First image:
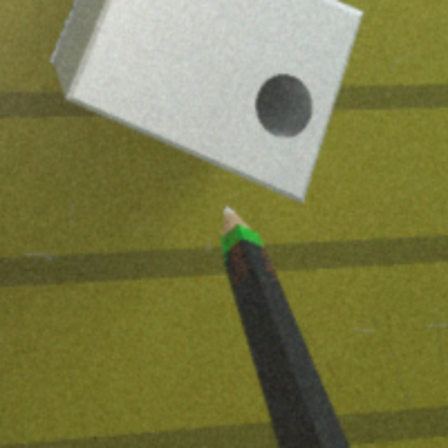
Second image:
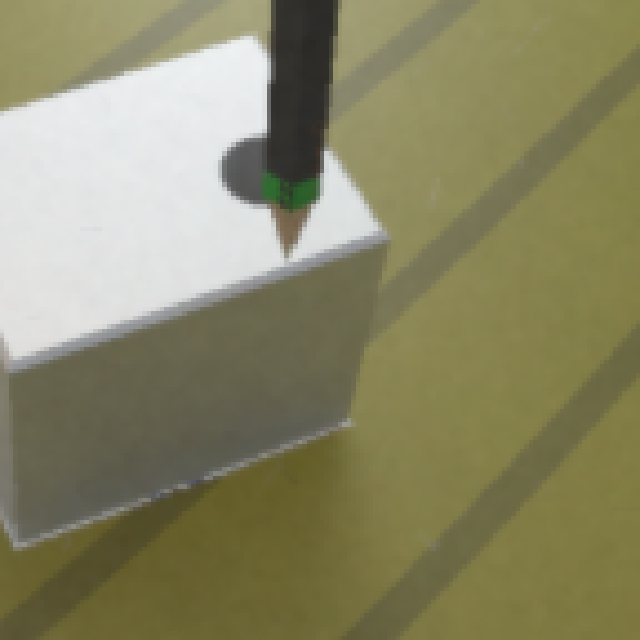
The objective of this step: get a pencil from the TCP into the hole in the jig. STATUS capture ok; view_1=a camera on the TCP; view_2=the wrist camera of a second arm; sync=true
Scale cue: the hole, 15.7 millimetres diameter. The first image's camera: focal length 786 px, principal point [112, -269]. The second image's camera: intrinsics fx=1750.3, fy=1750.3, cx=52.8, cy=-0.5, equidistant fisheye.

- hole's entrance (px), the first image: [284, 105]
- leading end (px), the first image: [227, 209]
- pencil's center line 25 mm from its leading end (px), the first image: [244, 257]
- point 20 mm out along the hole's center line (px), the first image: [312, 125]
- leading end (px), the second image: [286, 256]
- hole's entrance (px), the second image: [265, 171]
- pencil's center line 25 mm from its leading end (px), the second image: [293, 167]
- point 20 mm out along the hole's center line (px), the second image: [275, 91]
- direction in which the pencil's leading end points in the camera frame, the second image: [0.07, 0.62, 0.78]
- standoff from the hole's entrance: 13 mm
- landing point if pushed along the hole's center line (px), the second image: [278, 306]
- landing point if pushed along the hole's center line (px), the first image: [213, 190]
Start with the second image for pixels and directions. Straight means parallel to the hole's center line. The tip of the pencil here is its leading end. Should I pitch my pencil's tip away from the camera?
No.
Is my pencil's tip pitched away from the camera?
Yes.
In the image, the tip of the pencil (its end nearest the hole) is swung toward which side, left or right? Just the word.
right
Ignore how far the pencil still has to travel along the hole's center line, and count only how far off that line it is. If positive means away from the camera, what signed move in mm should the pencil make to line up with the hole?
+27 mm
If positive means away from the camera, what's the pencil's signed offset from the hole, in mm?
-27 mm
